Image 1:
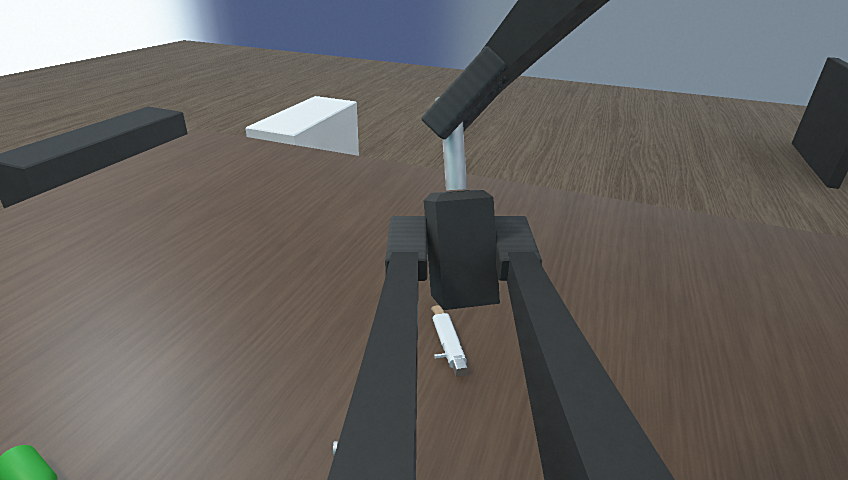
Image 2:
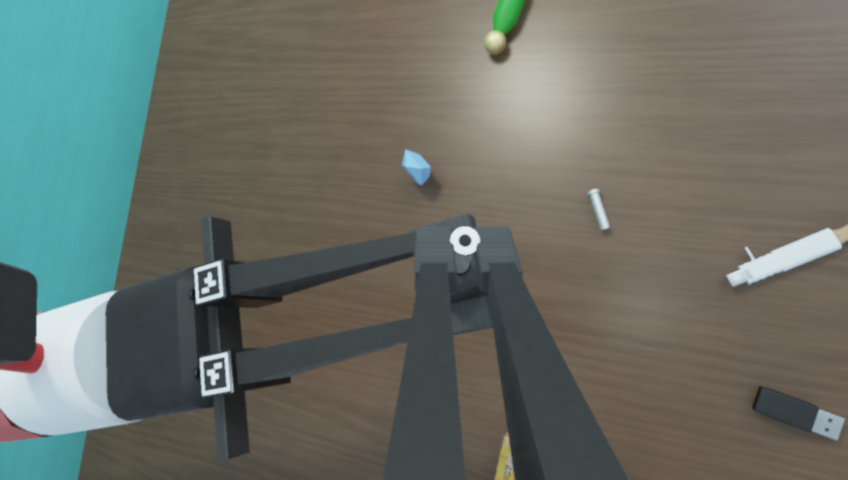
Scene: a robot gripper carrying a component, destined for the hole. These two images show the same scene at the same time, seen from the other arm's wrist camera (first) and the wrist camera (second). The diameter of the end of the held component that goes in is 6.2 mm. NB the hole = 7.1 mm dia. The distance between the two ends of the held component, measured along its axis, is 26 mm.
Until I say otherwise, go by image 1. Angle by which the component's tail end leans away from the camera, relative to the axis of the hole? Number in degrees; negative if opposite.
0
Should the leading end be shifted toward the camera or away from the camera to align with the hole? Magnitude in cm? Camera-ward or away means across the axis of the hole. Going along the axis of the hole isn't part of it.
0.00 cm
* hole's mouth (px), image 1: [456, 191]
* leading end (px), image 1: [456, 189]
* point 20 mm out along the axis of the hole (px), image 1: [451, 121]
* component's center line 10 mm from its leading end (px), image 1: [454, 154]
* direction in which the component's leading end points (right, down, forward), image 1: [0.08, 0.99, 0.11]
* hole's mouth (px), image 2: [459, 264]
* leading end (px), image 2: [459, 264]
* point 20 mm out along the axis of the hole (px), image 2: [463, 247]
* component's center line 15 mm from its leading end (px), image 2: [462, 251]
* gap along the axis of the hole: 0.06 cm
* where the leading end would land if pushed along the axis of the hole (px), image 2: [459, 264]
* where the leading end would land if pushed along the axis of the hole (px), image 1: [456, 191]
